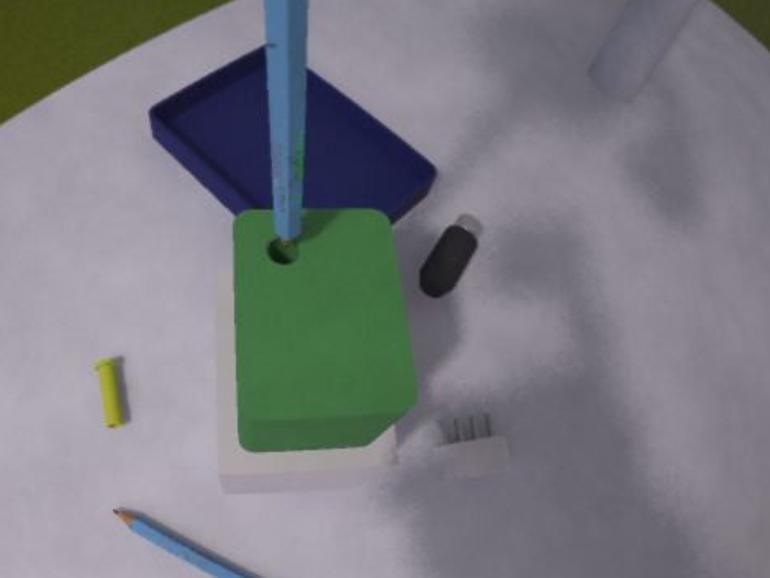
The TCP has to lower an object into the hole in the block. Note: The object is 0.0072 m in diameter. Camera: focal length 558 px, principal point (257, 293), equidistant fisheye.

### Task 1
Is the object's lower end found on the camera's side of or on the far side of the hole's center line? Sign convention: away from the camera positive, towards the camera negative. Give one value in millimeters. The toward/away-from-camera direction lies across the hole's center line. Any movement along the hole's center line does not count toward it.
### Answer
0
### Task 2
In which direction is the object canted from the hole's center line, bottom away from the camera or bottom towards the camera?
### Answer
Away
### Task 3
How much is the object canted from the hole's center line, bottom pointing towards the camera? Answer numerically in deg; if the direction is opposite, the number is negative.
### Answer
-5
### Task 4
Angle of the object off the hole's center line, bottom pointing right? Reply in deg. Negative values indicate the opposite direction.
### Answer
4
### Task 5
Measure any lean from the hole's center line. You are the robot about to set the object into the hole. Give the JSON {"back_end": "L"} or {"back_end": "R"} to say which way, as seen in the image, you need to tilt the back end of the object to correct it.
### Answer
{"back_end": "R"}
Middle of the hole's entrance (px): (283, 249)
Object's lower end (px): (287, 246)
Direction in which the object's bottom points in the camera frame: [0.05, 0.37, 0.93]
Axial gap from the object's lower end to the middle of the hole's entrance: 1 mm
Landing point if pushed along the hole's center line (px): (286, 248)
